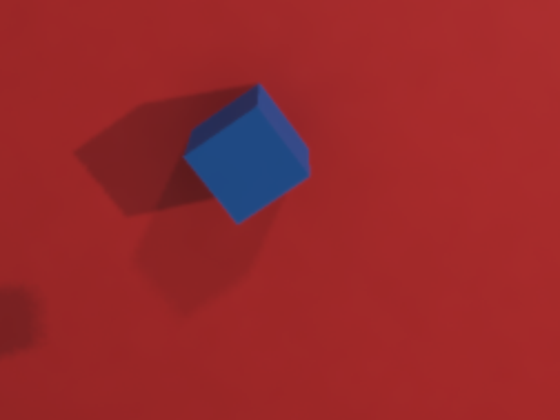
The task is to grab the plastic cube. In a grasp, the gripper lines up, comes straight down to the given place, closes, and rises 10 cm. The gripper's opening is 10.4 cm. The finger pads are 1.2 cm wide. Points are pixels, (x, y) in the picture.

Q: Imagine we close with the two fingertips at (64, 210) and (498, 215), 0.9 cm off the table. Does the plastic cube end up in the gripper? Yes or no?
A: No
